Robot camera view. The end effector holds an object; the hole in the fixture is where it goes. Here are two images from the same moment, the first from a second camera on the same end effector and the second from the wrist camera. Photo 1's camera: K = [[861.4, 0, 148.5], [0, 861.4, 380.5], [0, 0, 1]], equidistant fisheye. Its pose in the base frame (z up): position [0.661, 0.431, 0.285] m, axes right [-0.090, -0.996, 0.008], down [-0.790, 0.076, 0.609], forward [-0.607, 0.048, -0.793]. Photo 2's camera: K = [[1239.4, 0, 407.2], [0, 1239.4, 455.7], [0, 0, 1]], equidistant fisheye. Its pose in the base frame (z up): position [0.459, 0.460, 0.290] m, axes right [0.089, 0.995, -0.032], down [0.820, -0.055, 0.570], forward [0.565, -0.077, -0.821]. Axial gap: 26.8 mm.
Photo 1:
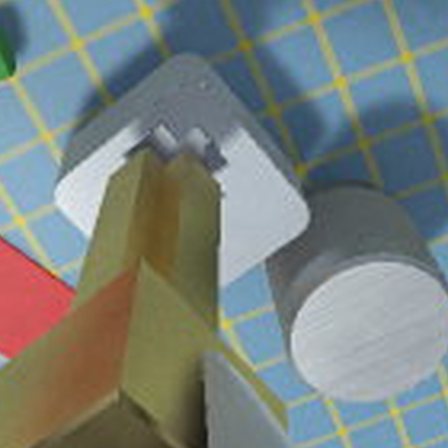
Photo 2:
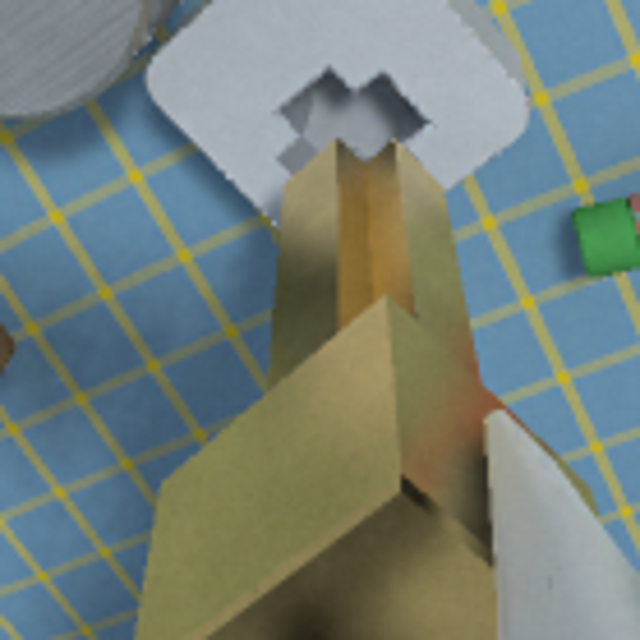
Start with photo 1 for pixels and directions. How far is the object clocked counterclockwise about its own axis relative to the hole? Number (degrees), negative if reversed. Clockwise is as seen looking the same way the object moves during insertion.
+2

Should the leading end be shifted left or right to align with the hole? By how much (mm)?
right, 3.8 mm

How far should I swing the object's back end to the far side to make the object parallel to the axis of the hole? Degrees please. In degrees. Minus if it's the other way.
+1

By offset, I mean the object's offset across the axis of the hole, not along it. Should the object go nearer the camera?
No

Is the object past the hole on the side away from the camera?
No

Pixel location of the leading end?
(163, 198)

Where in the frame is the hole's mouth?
(174, 175)

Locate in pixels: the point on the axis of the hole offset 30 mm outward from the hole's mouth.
(178, 217)

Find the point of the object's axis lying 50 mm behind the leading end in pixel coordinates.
(150, 286)

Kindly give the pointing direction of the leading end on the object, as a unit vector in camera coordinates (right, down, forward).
[0.08, -0.59, 0.80]

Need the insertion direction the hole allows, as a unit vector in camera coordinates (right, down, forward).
[-0.01, -0.61, 0.79]

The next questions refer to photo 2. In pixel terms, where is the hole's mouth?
(351, 142)

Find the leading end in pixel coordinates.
(362, 210)

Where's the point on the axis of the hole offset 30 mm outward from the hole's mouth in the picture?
(339, 195)

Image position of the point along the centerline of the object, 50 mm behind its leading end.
(369, 335)

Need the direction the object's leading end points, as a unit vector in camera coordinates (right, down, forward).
[-0.05, -0.58, 0.81]

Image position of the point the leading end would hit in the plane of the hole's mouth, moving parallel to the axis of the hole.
(370, 162)

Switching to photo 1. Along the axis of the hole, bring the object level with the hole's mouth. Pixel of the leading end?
(161, 161)

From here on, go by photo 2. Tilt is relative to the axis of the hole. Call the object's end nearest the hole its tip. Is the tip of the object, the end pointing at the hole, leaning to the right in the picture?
No

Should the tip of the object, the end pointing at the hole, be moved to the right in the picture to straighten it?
Yes
